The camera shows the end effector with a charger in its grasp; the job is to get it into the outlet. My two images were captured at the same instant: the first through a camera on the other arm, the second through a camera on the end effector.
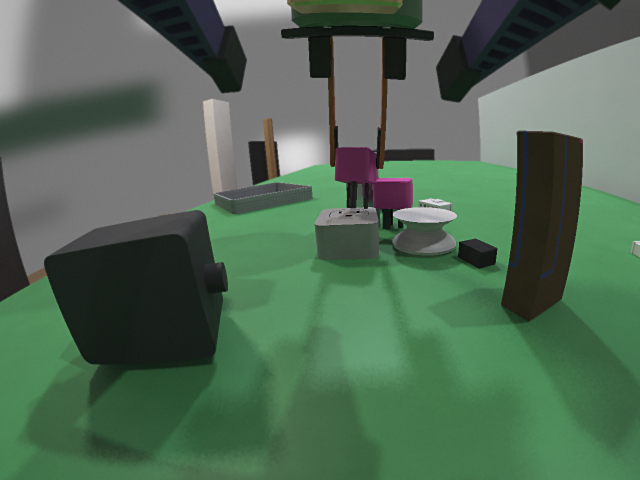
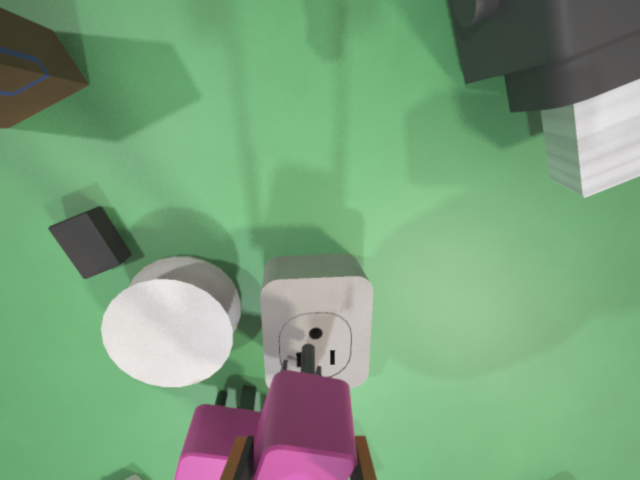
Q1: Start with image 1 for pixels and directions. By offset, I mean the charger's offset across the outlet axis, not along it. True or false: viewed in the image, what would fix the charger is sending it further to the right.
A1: False
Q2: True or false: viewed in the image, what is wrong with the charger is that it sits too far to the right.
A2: True
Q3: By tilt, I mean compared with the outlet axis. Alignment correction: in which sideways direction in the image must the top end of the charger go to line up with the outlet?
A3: Left
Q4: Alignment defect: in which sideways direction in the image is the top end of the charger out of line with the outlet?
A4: Right
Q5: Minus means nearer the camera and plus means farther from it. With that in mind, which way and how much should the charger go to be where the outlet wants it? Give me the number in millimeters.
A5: -2.1 mm
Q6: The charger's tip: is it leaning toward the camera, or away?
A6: toward
